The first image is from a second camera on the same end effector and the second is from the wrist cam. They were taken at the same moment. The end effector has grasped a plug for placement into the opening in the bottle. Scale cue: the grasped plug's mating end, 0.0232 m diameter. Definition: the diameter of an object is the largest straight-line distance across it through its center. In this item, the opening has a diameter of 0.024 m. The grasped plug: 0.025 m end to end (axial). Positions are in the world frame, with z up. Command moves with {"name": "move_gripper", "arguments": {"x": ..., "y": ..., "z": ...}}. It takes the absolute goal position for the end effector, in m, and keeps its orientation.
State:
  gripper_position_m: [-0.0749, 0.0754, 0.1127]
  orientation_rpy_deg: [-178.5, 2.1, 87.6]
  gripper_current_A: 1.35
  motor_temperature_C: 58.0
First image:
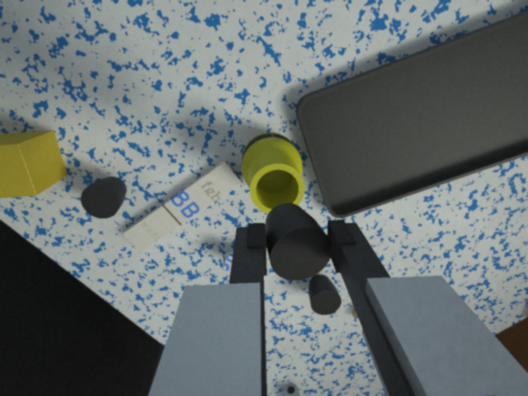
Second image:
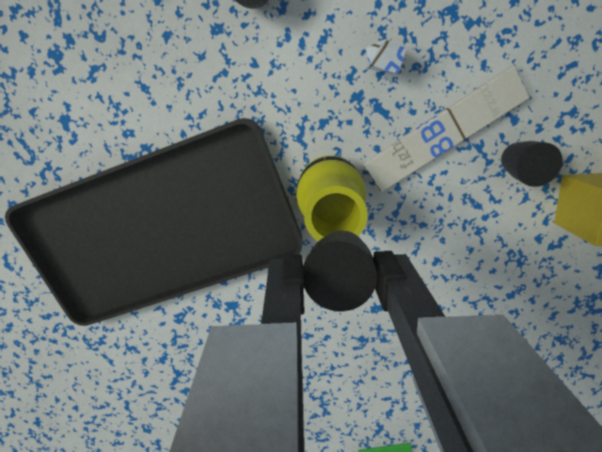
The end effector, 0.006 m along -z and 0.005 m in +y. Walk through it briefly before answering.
Now at [-0.0749, 0.0754, 0.1127]
Move by [0.0000, 0.0050, -0.0060]
x: -0.0749 + 0.0000 = -0.0749
y: 0.0754 + 0.0050 = 0.0804
z: 0.1127 - 0.0060 = 0.1067
Final answer: {"name": "move_gripper", "arguments": {"x": -0.0749, "y": 0.0804, "z": 0.1067}}
